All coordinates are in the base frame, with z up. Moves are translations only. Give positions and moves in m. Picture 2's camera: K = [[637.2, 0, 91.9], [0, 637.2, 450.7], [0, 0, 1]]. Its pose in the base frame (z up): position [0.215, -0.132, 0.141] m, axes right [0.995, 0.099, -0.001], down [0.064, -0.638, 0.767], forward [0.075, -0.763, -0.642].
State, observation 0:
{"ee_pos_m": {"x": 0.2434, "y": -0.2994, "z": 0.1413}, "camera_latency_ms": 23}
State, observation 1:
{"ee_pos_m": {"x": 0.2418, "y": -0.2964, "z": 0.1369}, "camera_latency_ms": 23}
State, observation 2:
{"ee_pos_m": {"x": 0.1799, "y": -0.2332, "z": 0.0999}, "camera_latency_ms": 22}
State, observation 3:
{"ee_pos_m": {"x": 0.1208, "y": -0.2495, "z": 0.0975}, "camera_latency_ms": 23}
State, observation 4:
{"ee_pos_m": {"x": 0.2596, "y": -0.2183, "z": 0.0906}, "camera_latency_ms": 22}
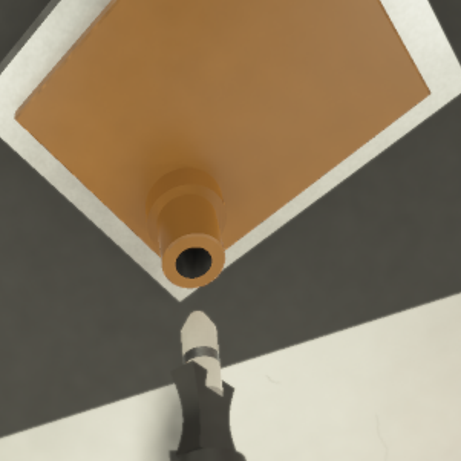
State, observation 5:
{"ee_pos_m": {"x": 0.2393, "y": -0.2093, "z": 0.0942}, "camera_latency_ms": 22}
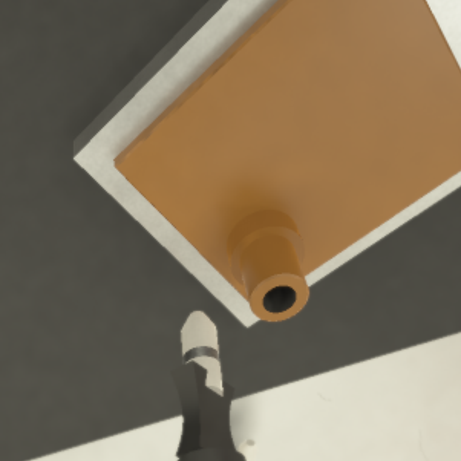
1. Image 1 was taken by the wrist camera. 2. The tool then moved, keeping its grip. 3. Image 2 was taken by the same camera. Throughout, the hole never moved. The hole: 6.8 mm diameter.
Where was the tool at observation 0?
{"x": 0.2434, "y": -0.2994, "z": 0.1413}

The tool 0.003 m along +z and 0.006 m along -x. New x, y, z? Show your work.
Now at {"x": 0.2393, "y": -0.2093, "z": 0.0942}
Move by {"x": -0.0060, "y": 0.0000, "z": 0.0030}
x: 0.2393 - 0.0060 = 0.2333
y: -0.2093 + 0.0000 = -0.2093
z: 0.0942 + 0.0030 = 0.0972
So: {"x": 0.2333, "y": -0.2093, "z": 0.0972}

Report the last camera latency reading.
22 ms
